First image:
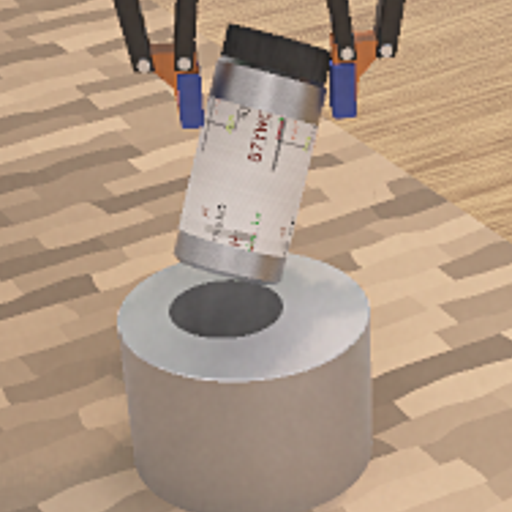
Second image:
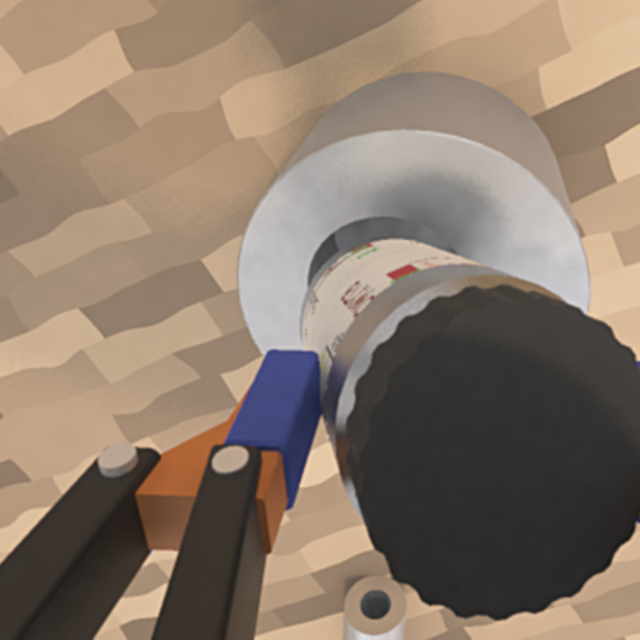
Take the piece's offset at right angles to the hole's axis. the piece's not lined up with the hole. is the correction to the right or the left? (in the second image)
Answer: to the left

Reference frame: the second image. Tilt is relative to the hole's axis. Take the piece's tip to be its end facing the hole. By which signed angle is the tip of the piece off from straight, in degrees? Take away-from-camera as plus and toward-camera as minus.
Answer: +26°

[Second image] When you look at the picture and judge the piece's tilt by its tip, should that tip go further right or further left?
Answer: The tip should go further right.

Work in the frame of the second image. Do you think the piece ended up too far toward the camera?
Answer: Yes
